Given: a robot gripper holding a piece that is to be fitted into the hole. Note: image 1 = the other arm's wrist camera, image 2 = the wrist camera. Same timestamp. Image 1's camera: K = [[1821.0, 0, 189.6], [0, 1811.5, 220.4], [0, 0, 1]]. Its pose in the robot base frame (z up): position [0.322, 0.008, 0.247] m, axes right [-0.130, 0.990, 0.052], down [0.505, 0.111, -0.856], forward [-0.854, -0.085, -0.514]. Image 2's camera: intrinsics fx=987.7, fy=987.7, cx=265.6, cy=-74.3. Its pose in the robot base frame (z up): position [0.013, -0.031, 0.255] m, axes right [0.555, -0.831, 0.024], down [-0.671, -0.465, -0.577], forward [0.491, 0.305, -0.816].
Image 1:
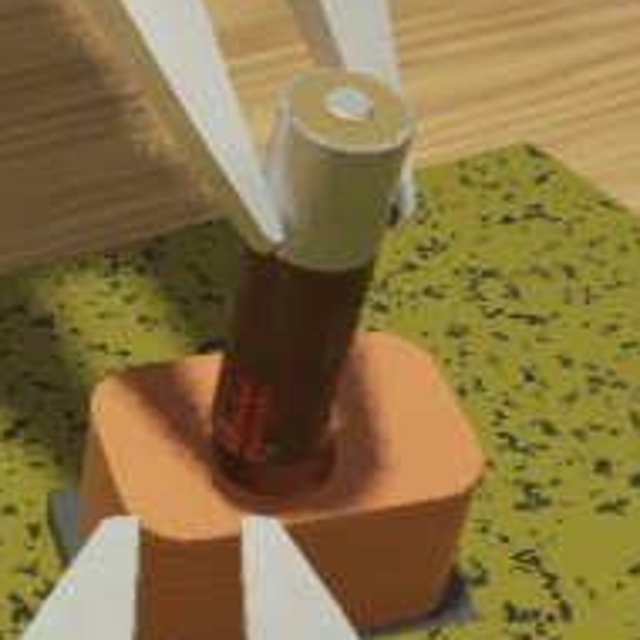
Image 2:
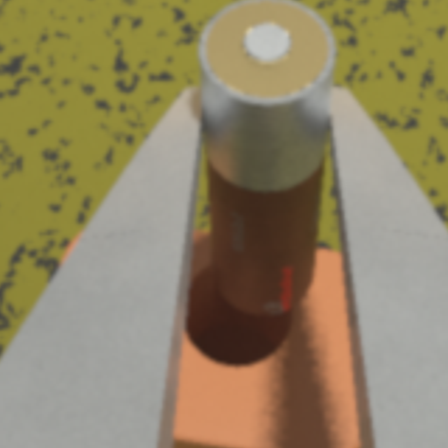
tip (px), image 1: [268, 422]
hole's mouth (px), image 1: [273, 449]
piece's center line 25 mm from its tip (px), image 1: [294, 320]
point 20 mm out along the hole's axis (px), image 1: [289, 373]
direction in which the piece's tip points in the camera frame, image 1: [-0.15, 0.76, 0.64]
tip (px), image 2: [263, 265]
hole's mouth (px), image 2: [237, 310]
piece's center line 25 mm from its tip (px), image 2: [264, 200]
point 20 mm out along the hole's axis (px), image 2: [240, 265]
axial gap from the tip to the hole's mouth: 13 mm
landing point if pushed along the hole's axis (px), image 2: [260, 293]
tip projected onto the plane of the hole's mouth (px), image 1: [258, 470]
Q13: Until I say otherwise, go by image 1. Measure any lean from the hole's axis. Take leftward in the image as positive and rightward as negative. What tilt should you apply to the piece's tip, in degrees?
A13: -2.1°
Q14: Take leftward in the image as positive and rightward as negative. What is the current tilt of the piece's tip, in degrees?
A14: 2.1°
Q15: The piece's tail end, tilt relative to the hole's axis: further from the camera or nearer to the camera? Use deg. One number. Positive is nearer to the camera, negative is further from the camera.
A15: -1.0
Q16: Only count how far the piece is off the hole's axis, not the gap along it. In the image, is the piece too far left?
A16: Yes
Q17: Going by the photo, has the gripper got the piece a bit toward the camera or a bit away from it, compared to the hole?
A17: A bit toward the camera, 6 mm.
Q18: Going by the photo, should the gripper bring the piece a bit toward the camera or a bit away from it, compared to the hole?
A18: A bit away from the camera, 6 mm.
